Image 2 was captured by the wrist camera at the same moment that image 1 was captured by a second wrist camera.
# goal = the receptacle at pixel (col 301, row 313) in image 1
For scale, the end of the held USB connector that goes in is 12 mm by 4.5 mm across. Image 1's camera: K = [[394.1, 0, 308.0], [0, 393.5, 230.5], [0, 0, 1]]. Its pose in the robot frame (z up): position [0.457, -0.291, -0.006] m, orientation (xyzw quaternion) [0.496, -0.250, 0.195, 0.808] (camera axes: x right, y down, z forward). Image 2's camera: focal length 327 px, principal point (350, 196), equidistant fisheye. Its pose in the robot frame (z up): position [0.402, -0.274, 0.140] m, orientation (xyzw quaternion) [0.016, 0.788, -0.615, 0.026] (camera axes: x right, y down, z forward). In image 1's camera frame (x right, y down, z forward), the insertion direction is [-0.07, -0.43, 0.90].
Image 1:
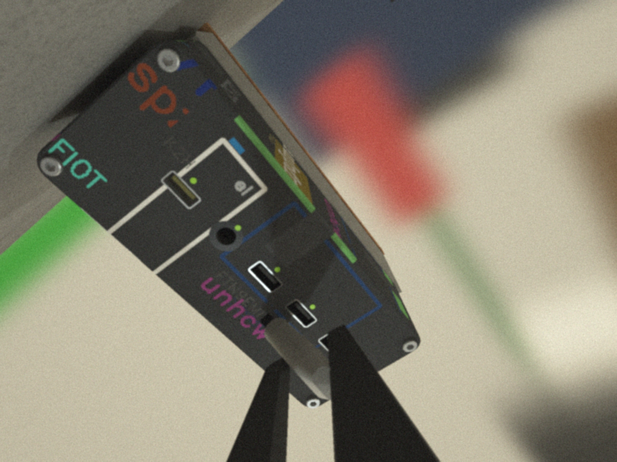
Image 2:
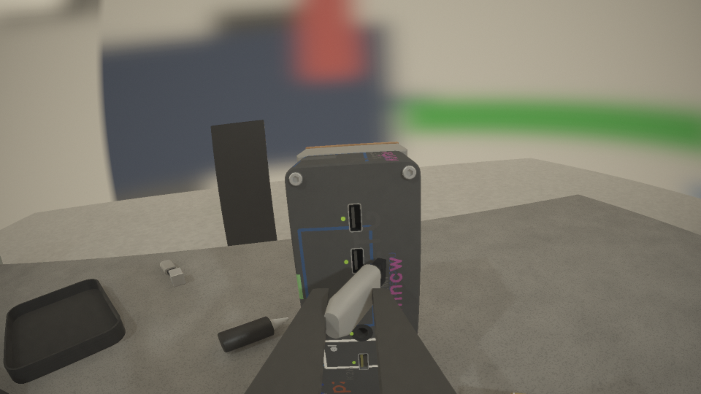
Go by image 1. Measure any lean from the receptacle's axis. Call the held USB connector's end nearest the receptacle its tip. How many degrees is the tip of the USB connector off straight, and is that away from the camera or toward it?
18°, away from the camera
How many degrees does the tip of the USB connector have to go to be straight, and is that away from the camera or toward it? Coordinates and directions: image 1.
18°, toward the camera
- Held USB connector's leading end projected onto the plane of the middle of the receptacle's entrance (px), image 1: (272, 322)
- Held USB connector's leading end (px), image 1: (272, 327)
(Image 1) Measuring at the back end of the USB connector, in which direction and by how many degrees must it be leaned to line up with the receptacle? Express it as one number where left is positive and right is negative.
+21°
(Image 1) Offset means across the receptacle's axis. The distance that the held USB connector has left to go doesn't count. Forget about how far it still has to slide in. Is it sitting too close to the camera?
No
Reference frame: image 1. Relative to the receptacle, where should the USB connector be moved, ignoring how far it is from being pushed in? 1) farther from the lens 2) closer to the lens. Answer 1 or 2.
2
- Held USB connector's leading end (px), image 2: (381, 269)
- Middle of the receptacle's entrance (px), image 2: (357, 261)
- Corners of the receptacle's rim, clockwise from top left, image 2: (351, 249), (362, 248), (363, 272), (352, 273)
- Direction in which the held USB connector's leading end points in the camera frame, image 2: [0.46, -0.26, 0.85]
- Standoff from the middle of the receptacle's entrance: 3 mm
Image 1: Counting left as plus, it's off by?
11 mm
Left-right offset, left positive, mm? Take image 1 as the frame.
11 mm
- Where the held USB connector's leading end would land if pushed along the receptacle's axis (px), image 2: (381, 266)
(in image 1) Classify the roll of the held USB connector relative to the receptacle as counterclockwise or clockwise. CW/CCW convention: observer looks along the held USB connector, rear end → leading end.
Clockwise
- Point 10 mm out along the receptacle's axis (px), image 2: (358, 270)
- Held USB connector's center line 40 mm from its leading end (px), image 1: (317, 372)
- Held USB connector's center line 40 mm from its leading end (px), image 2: (340, 316)
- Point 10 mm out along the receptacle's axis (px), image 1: (302, 330)
